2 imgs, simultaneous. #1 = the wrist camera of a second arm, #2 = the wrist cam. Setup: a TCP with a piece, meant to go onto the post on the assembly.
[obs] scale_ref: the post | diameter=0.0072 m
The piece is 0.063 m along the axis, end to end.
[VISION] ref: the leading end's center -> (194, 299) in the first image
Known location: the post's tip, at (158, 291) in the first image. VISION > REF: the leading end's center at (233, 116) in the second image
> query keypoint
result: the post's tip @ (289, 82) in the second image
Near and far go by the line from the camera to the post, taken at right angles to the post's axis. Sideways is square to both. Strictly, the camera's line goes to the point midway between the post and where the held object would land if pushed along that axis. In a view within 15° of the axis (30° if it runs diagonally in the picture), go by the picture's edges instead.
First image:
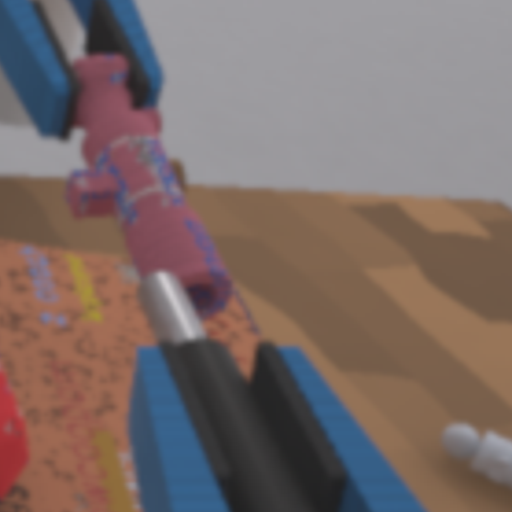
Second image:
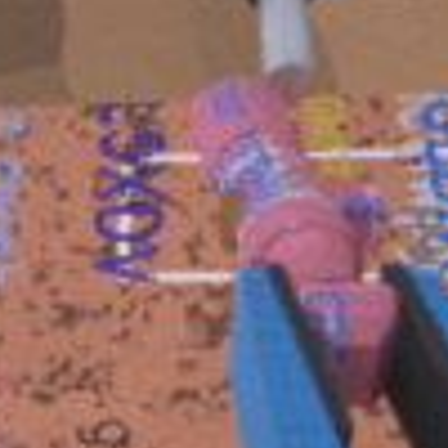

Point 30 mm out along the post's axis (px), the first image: (119, 209)
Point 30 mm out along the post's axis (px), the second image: (303, 231)
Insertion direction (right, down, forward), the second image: [0.13, -0.69, 0.71]
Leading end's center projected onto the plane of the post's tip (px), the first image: (201, 312)
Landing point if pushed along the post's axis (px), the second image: (232, 99)
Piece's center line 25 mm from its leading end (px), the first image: (146, 201)
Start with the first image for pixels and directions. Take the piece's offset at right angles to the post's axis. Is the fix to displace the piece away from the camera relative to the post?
No
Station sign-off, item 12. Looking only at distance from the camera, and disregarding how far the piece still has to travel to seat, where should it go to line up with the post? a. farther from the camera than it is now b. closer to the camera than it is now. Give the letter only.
b
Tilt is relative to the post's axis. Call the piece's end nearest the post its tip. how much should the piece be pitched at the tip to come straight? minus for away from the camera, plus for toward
+17°
